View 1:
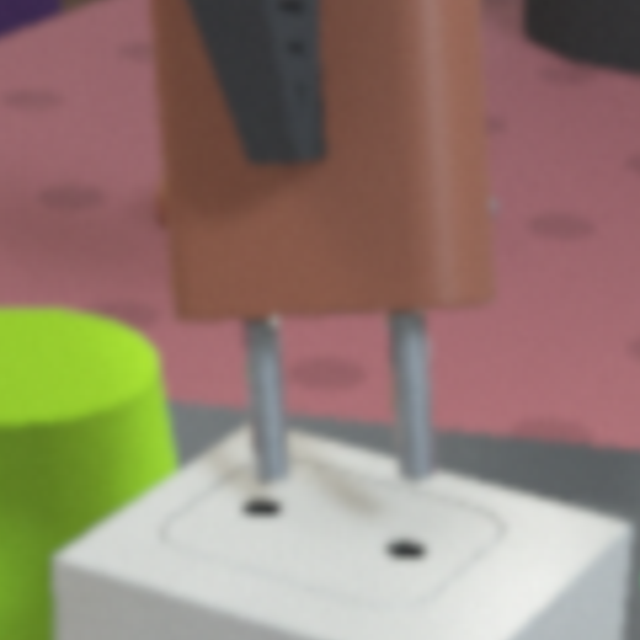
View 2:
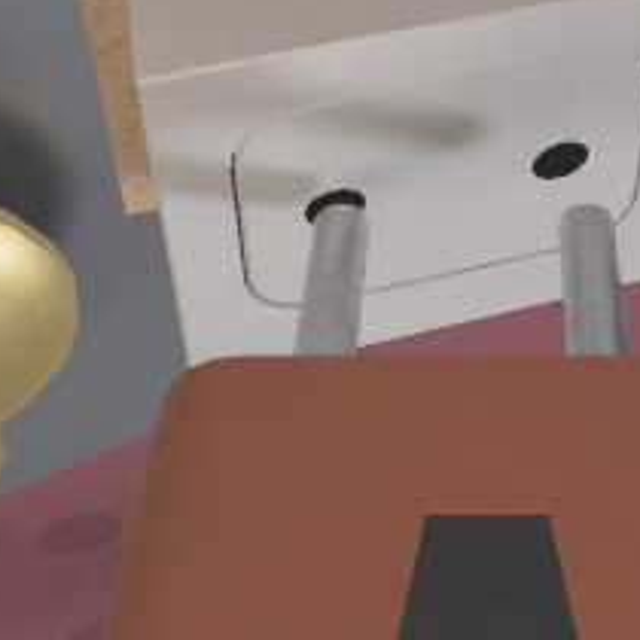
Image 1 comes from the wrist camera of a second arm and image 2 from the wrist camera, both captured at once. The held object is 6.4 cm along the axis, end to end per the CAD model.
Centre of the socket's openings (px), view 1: (333, 528)
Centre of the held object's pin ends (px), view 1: (343, 481)
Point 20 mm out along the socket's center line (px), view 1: (338, 367)
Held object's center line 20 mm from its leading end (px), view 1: (331, 304)
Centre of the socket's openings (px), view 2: (450, 184)
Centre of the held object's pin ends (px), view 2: (464, 221)
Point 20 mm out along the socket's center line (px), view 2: (517, 423)
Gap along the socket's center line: 5.0 mm
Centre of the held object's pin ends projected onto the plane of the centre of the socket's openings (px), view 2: (449, 167)
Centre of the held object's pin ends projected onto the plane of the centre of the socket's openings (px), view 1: (342, 520)
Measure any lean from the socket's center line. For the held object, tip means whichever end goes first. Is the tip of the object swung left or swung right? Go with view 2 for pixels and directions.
It's swung right.
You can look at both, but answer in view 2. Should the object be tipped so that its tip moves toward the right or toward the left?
Its tip should move toward the left.
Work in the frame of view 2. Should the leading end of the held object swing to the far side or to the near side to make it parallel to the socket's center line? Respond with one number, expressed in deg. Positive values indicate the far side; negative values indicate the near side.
-18.1
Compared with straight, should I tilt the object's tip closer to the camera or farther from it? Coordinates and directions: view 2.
Closer to the camera.
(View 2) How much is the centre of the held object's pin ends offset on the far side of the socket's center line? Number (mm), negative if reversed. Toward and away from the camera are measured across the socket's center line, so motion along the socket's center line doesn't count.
-2.4
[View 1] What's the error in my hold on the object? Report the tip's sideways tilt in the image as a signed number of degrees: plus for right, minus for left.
5.9°
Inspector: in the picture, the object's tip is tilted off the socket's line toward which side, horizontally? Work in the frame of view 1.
Right
